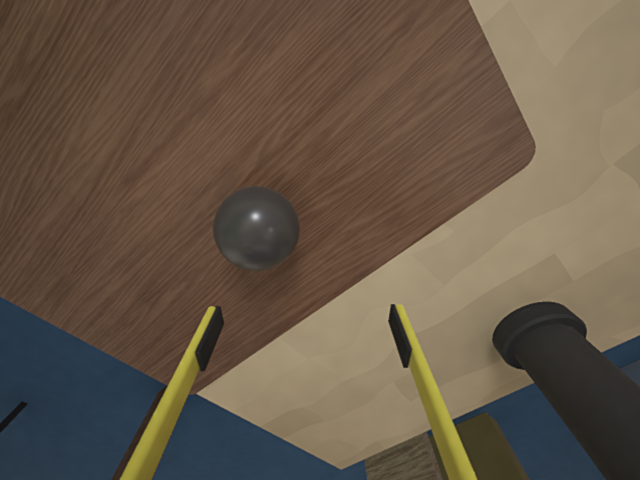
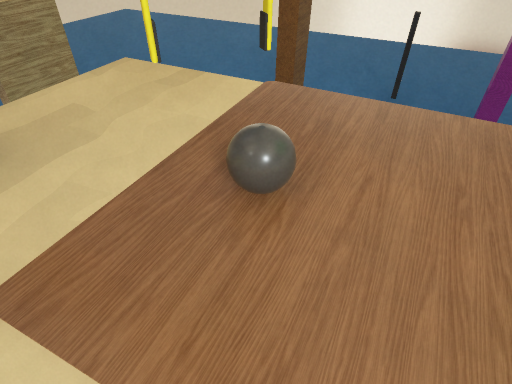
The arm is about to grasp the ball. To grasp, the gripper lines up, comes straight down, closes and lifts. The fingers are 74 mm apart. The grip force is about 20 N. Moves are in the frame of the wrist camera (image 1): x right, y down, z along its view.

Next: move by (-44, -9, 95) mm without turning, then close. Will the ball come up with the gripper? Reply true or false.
false
